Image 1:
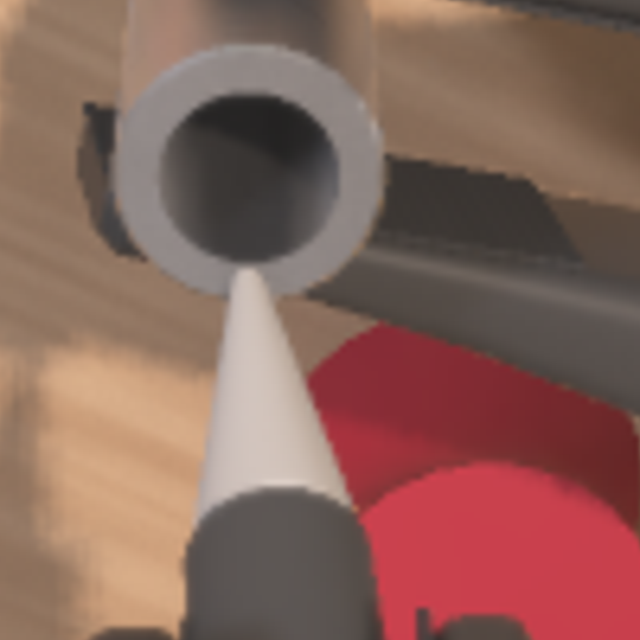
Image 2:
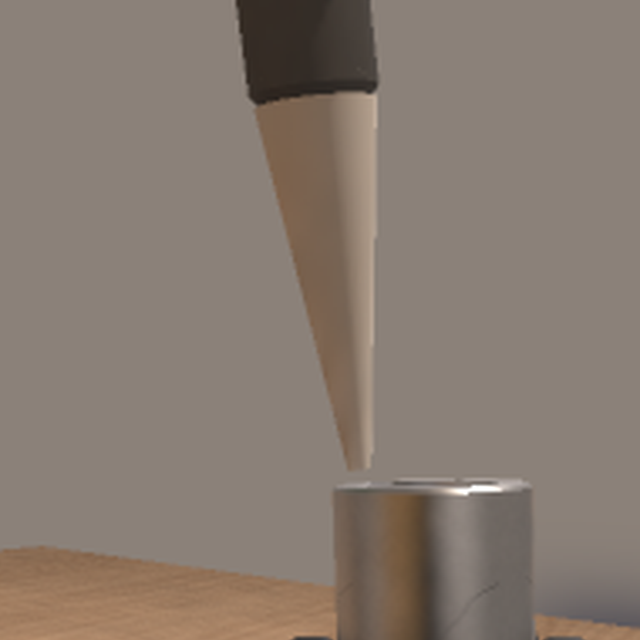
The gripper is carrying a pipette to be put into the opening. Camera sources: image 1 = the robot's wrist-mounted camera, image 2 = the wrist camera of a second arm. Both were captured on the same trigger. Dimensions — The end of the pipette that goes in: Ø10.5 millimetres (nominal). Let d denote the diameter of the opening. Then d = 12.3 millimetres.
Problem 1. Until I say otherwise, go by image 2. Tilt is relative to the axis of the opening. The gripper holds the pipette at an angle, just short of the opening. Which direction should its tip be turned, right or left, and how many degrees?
Left, 5 degrees

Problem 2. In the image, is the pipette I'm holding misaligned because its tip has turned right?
Yes

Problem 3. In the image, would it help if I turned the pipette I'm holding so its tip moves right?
No

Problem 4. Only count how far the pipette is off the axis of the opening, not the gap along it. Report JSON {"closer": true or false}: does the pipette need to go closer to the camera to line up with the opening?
{"closer": false}

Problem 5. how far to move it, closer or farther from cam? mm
farther, 1.4 mm

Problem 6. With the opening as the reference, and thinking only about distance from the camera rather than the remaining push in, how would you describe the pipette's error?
Closer to the camera than the target

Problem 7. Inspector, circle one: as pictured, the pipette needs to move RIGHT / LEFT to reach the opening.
Right

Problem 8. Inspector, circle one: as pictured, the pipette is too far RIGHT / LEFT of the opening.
Left

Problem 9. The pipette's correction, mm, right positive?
6.7 mm

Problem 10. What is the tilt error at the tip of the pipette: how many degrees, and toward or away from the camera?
4° away from the camera

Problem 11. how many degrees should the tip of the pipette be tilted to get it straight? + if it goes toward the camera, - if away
+4°
